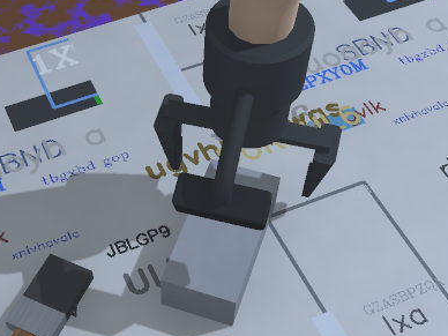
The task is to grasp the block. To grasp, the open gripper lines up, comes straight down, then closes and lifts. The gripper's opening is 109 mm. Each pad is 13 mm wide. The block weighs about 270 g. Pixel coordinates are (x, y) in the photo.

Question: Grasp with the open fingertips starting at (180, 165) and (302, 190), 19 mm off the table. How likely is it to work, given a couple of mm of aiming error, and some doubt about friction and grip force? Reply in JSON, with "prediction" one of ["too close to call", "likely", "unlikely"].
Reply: {"prediction": "too close to call"}
